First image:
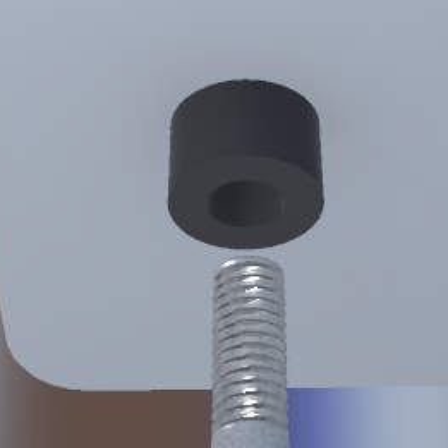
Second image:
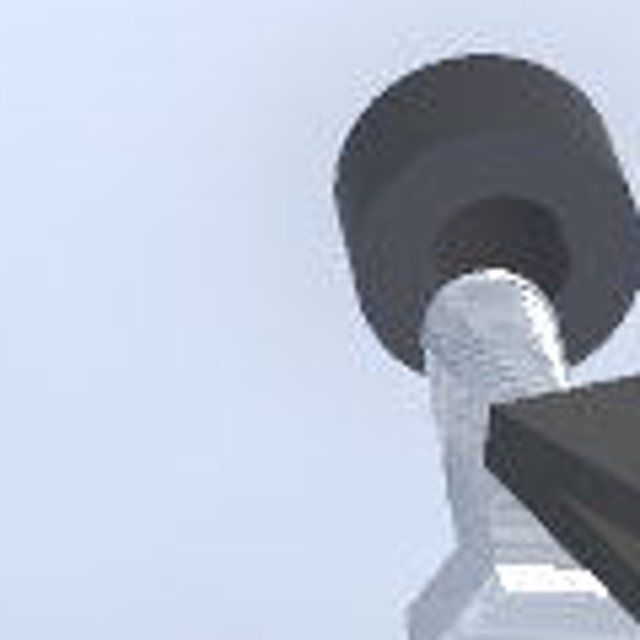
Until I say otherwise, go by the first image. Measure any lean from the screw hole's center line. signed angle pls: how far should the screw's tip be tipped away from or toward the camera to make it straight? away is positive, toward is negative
+3°
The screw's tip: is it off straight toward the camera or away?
Toward, by 3°.
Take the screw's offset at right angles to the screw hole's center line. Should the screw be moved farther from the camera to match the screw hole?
No
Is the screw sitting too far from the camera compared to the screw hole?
Yes
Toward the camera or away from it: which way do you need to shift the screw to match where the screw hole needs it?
Toward
